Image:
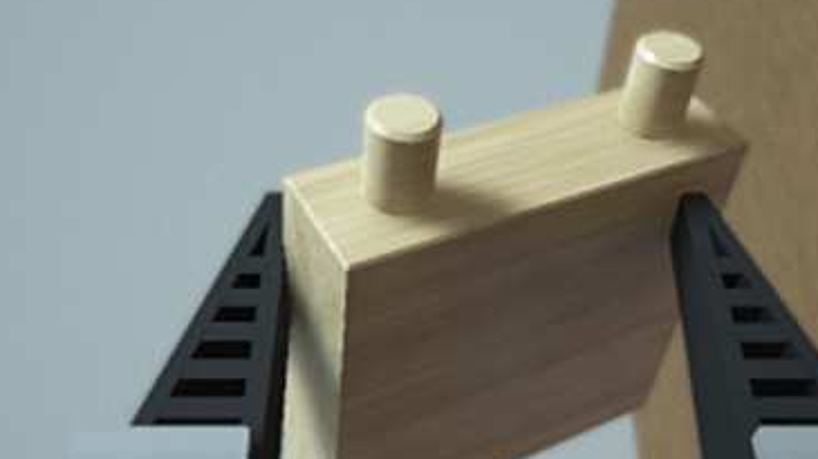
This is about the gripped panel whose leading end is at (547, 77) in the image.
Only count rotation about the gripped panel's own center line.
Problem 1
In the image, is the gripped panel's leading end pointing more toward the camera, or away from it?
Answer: Toward
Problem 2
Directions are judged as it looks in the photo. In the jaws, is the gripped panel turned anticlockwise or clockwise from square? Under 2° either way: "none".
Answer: Anticlockwise
